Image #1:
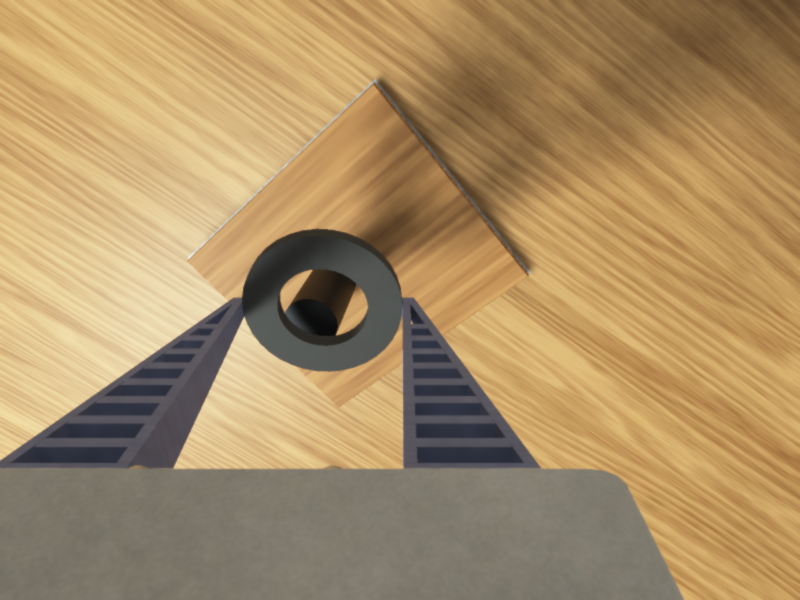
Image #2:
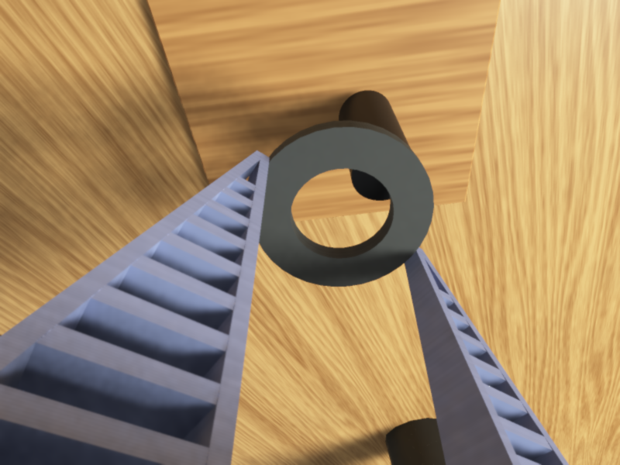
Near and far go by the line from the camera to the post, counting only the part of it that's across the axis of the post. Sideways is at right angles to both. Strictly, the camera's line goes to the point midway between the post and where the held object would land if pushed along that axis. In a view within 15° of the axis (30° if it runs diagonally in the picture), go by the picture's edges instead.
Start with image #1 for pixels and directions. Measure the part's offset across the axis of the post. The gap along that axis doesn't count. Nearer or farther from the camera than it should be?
nearer
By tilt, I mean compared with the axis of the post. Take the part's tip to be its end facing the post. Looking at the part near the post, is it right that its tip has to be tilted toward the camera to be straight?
No
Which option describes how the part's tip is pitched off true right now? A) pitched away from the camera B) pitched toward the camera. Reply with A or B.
B
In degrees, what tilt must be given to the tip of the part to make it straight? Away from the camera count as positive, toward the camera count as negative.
+2.5°
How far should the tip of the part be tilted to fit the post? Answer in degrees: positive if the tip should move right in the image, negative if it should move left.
+8.8°
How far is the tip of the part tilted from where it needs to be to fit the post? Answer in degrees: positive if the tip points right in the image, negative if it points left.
-8.8°
